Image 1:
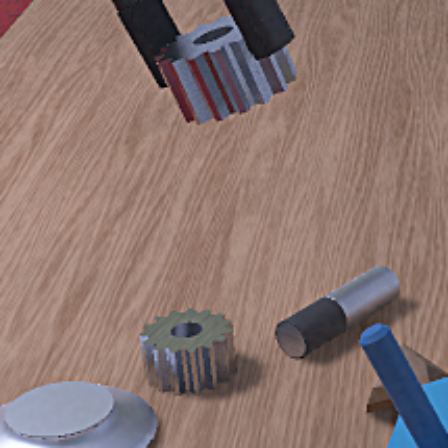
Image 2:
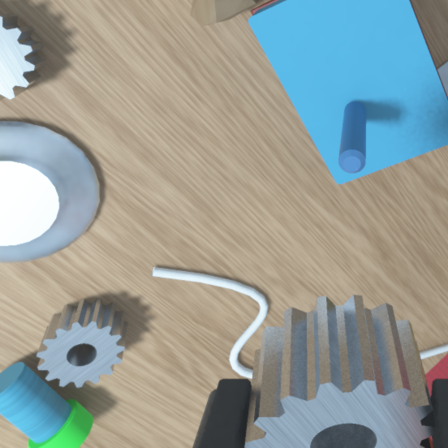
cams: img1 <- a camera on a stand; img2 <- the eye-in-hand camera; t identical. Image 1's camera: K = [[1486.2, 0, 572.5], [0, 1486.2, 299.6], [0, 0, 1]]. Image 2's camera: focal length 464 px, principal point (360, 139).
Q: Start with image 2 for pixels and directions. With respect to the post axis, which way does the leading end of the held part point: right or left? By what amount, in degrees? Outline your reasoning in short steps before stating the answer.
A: Leading end at (337, 354)
20 mm back along its center line: (343, 440)
If it were straight, that would be at (331, 441)
The difference has a component of 12.4 px right
At about 5.0 px/mm, that's 12.4 / 5.0 = 2.5 mm
Its rear end leans asin(2.5 / 20) = 7° that way, so its leading end points left
Answer: Left, 7 degrees
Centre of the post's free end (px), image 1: (371, 330)
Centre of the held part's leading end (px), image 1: (240, 95)
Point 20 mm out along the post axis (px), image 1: (344, 281)
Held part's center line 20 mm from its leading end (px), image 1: (214, 37)
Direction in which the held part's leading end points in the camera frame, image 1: [0.30, 0.83, 0.47]
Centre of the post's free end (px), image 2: (351, 164)
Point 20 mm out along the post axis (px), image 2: (350, 191)
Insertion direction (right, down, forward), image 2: [0.02, -0.46, 0.89]
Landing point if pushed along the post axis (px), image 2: (350, 163)
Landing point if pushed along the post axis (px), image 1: (370, 330)
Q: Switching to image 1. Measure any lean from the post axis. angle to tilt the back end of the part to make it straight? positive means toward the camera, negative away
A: -5°
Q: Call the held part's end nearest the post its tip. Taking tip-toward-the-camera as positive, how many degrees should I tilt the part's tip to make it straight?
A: 5 degrees
